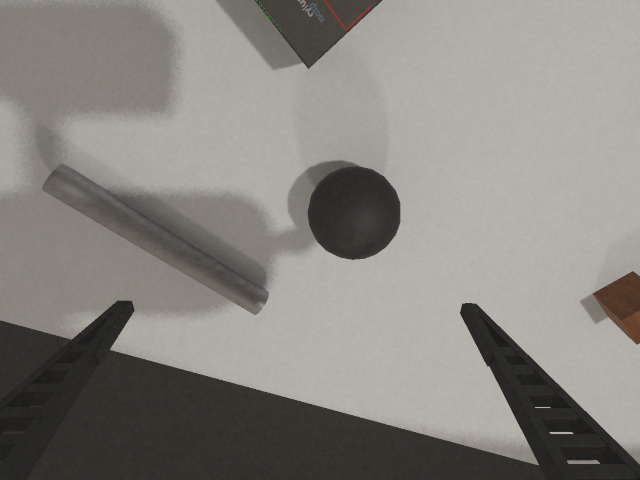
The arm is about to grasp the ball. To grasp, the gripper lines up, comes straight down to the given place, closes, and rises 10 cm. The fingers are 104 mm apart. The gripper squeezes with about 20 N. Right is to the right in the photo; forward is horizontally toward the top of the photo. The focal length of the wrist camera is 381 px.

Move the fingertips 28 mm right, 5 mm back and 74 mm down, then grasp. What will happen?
It's held firmly, and lifts cleanly.
